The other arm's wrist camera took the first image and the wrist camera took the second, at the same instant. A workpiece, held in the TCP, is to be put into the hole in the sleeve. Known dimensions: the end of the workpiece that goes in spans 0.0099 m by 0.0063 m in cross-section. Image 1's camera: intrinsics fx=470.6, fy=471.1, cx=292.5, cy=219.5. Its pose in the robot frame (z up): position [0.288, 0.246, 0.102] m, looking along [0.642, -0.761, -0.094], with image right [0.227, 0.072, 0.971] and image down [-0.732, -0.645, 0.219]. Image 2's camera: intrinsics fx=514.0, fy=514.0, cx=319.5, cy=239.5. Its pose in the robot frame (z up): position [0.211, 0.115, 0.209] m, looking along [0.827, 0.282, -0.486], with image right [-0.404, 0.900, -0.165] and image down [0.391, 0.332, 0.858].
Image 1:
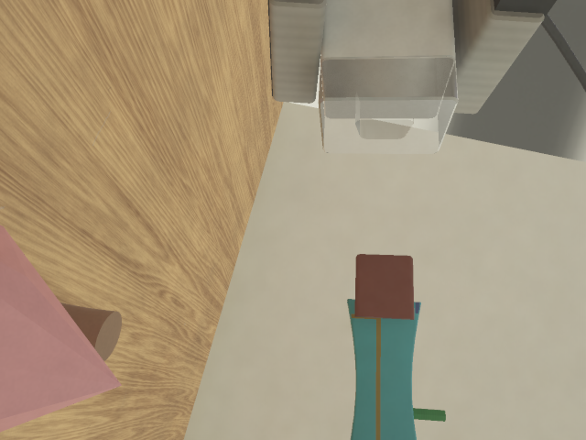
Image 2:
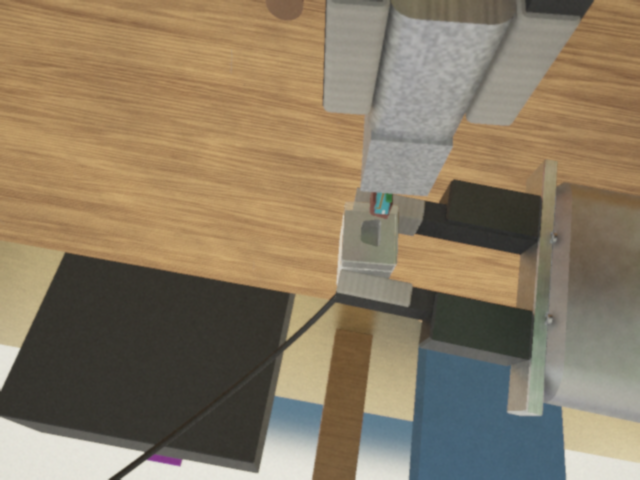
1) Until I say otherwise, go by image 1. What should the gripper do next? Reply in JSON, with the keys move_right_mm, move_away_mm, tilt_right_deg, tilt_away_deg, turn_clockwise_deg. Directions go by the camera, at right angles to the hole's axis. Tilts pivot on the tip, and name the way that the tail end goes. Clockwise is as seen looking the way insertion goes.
{"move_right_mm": 0.0, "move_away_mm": 0.0, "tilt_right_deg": 0, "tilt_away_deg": 0, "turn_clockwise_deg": 0}
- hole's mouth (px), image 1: (383, 129)
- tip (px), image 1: (383, 259)
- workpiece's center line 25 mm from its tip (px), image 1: (383, 407)
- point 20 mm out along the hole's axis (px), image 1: (383, 224)
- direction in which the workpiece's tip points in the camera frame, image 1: [0.06, -0.94, 0.33]
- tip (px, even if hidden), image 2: (379, 205)
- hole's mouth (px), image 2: (370, 232)
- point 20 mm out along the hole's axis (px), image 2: (376, 212)
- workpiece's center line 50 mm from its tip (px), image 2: (403, 125)
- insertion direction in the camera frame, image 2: [-0.01, 0.33, 0.94]
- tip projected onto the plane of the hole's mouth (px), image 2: (370, 232)
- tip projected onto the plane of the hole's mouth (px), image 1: (383, 129)
